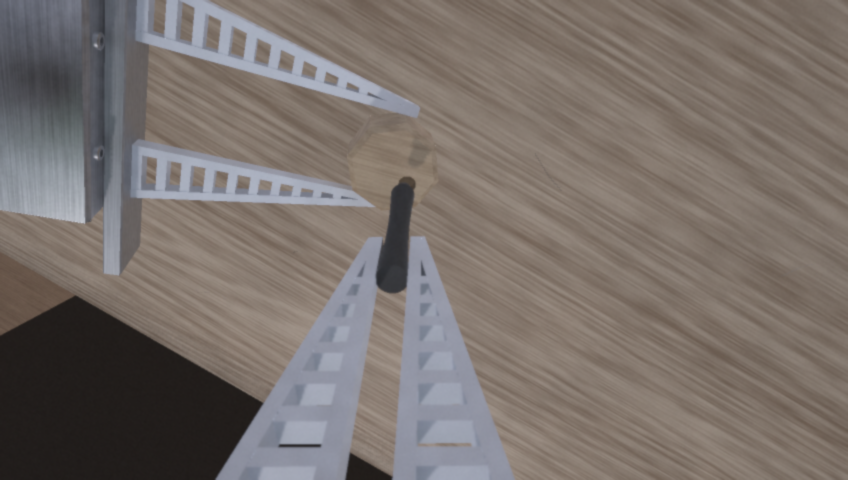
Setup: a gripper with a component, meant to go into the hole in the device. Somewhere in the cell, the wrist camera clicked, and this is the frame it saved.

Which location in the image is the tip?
(403, 189)

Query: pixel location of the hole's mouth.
(406, 184)

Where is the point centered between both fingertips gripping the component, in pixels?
(397, 243)

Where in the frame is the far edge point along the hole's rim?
(408, 192)

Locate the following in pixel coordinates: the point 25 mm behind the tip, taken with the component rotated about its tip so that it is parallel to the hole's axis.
(407, 219)

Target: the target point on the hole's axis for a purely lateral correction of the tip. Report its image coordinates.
(407, 191)

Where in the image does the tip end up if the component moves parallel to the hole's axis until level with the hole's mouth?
(402, 182)

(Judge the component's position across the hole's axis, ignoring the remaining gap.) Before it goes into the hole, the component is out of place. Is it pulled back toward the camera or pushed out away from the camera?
Pulled back

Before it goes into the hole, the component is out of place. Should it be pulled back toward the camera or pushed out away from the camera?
Pushed out

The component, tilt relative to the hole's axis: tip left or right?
Right

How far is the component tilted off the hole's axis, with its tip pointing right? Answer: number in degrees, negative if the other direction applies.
5.4

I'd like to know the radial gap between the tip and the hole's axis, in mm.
1.8
